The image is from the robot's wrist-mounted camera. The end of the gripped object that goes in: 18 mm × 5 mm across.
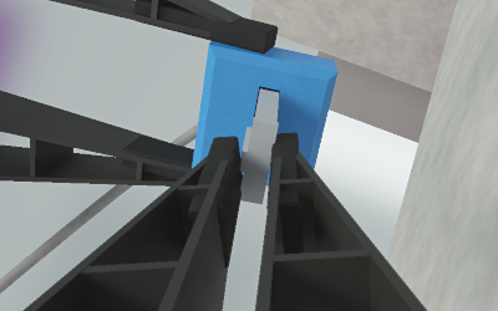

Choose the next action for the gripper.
It's lined up and straight, so push it straight in.
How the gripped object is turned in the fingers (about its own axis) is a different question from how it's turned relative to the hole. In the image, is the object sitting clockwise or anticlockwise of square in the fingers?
clockwise
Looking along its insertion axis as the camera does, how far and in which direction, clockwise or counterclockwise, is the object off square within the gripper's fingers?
It's 15.4° clockwise off square in the fingers.
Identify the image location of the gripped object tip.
(263, 122)
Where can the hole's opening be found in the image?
(263, 121)
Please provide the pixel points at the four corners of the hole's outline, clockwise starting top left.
(259, 86), (280, 90), (267, 155), (247, 151)
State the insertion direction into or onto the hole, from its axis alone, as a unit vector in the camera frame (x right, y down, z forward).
[-0.03, -0.45, 0.89]
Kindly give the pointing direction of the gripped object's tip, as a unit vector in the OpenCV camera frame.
[-0.03, -0.45, 0.89]
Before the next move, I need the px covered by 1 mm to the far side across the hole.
3.6
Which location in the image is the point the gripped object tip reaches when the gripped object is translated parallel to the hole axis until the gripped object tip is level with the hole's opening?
(263, 121)
